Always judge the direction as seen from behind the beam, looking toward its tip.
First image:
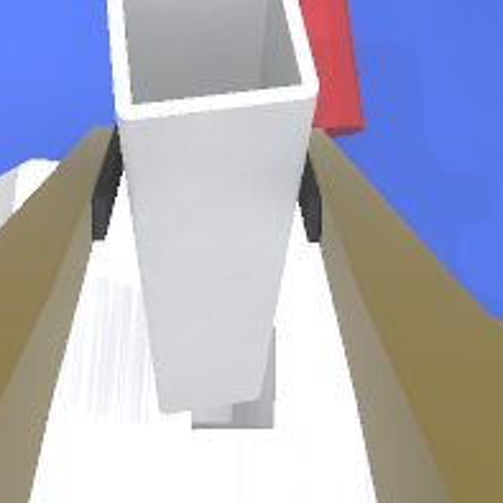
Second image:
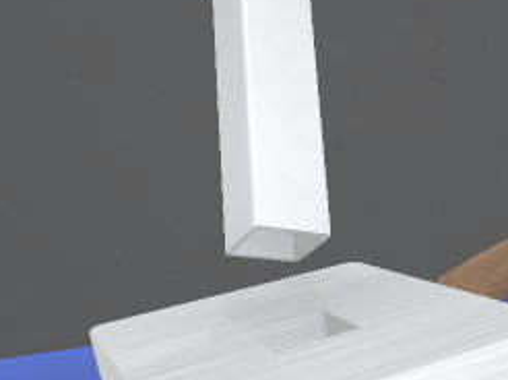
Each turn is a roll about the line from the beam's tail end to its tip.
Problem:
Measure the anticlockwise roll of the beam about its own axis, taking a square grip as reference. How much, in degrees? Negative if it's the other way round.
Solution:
+8

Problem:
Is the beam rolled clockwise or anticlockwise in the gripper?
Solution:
anticlockwise
